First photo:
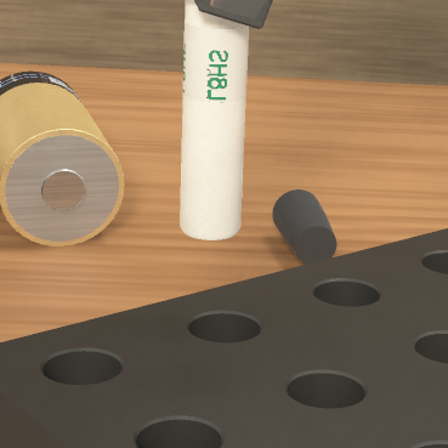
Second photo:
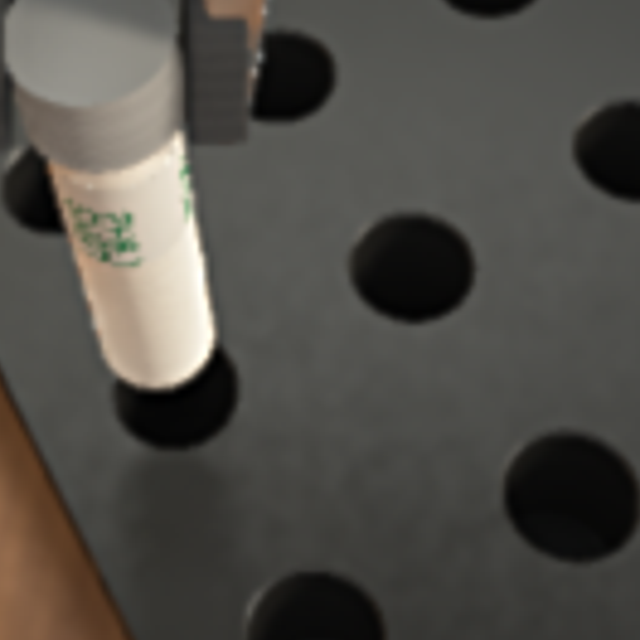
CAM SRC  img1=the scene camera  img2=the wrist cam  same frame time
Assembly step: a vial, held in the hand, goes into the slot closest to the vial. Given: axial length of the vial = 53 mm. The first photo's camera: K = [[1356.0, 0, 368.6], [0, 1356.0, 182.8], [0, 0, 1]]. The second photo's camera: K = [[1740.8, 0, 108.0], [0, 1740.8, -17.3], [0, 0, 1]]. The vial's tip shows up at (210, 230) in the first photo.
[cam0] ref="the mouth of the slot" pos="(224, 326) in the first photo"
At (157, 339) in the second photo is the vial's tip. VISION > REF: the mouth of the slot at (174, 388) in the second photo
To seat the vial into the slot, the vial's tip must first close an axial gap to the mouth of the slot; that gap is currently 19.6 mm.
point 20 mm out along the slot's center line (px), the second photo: (156, 306)
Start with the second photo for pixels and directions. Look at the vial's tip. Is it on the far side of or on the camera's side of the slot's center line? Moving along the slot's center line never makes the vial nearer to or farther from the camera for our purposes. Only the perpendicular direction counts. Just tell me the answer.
camera's side
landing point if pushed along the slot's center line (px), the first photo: (206, 326)
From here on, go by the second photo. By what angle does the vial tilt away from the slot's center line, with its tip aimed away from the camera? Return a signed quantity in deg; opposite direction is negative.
0
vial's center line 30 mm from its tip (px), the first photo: (215, 72)
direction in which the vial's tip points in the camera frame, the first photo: [-0.07, 0.95, 0.32]
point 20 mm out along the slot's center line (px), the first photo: (228, 227)
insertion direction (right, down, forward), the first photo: [-0.07, 0.95, 0.32]
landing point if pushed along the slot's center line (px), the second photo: (175, 418)
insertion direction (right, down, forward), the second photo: [0.12, 0.60, 0.79]
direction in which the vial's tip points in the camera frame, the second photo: [0.12, 0.60, 0.79]
